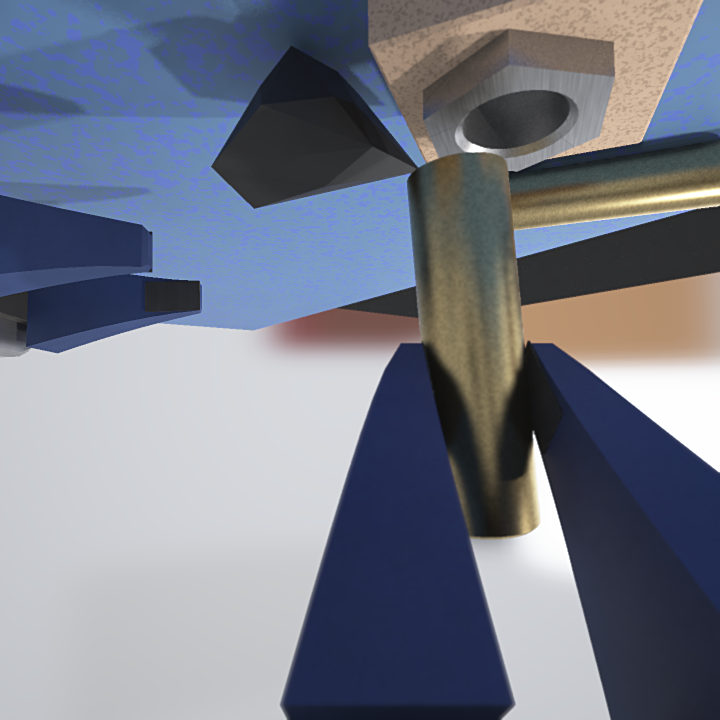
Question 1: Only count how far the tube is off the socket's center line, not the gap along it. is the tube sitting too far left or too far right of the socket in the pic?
too far left
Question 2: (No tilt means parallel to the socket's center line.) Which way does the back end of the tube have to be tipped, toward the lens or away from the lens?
Toward the lens
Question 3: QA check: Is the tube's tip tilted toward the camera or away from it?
The tip is tilted 3° toward the camera.
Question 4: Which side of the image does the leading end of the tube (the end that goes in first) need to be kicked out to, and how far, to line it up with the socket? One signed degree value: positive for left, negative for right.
-4°
